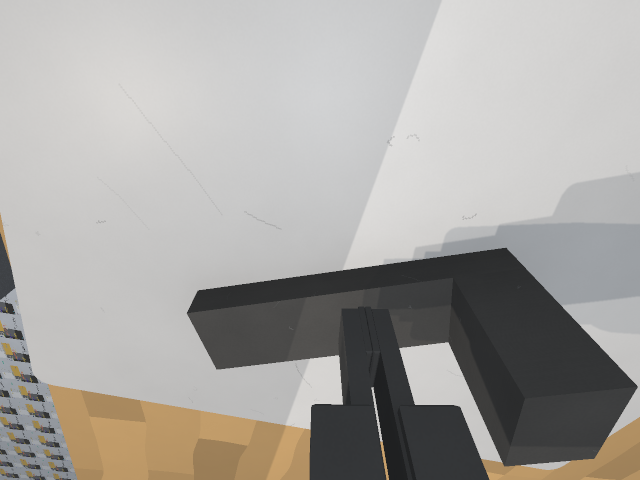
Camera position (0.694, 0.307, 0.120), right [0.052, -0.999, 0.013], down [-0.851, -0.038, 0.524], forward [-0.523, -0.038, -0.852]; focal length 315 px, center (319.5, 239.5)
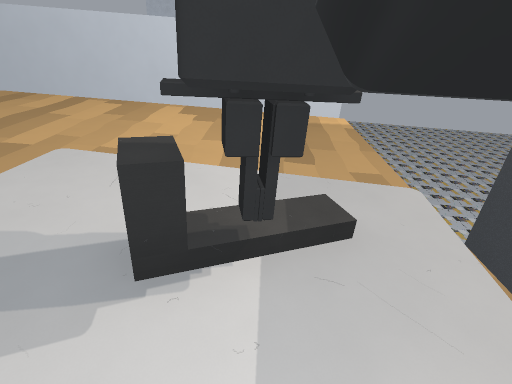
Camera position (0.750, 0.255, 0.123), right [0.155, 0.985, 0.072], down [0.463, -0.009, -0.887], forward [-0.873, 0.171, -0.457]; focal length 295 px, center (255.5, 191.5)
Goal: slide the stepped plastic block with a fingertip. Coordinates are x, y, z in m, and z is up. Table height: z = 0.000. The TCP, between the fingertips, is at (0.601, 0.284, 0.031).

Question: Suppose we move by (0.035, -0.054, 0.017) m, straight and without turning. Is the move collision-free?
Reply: No
